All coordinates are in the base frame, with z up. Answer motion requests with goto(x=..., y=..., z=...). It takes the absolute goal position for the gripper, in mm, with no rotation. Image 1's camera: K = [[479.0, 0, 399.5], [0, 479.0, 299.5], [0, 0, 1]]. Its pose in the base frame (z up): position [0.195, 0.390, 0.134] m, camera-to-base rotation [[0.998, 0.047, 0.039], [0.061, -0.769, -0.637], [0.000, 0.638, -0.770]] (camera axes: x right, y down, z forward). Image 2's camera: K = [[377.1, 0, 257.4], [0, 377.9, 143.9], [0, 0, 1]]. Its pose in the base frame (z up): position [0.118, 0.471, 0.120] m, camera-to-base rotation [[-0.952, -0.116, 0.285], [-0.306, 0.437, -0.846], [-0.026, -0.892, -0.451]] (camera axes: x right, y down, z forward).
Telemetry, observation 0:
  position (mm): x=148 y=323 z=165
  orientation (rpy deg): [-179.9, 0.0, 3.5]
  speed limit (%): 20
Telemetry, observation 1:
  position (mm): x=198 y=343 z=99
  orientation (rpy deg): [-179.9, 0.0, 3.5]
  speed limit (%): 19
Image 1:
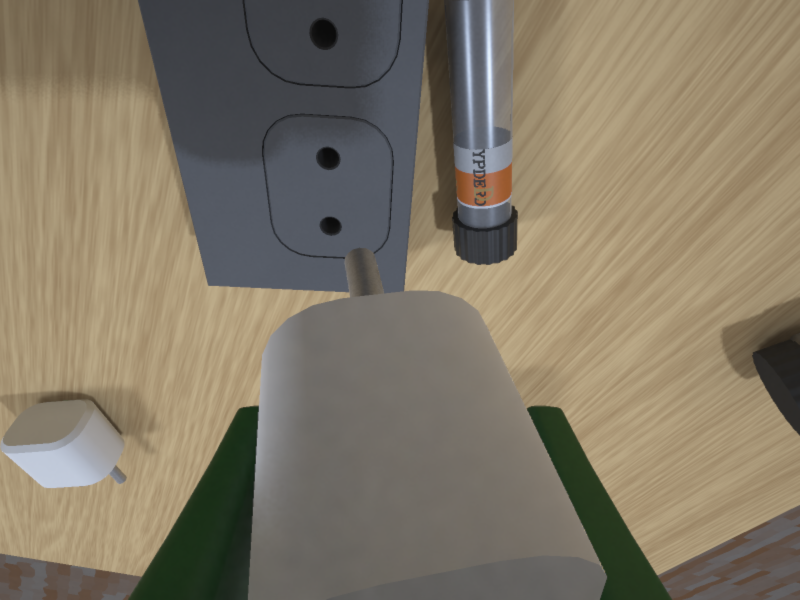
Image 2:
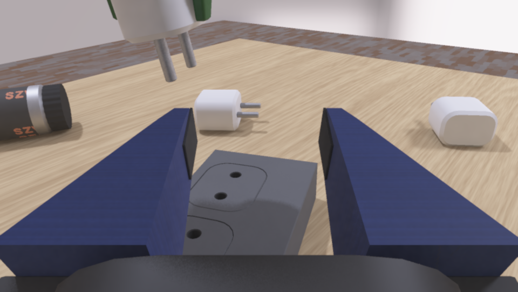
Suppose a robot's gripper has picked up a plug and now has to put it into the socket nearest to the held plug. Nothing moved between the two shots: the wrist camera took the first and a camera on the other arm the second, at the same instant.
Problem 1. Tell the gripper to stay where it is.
goto(x=198, y=343, z=99)

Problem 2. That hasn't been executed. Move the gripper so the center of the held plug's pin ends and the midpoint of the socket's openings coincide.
goto(x=186, y=333, z=43)

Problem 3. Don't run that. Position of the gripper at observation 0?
x=148 y=323 z=165

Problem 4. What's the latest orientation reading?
[-179.9, 0.0, 3.5]
